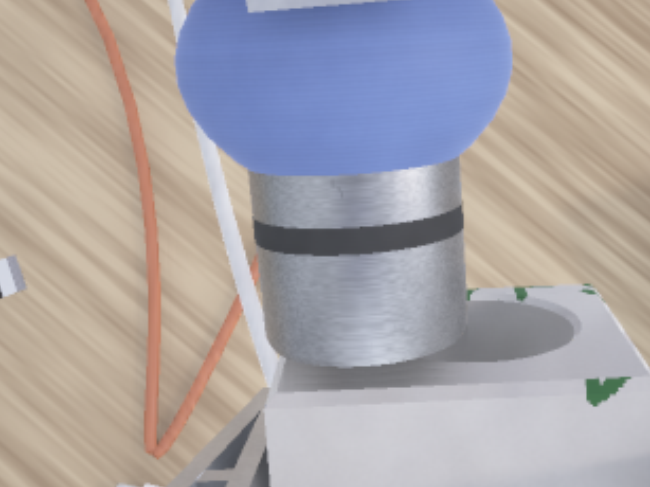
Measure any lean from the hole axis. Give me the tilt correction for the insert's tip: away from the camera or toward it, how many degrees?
Away from the camera, 2.2°
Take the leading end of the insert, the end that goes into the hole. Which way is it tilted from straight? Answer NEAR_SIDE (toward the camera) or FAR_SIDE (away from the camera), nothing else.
NEAR_SIDE
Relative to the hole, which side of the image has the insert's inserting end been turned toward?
Right
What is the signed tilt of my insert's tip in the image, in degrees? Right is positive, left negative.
1.7°
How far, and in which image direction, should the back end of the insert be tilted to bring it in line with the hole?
1.7° to the right
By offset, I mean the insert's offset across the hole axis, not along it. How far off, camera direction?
12 mm too close to the camera.
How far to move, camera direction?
12 mm away from the camera.
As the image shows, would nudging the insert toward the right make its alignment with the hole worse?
No
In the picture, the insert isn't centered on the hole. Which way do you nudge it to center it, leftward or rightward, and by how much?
Rightward, 15 mm
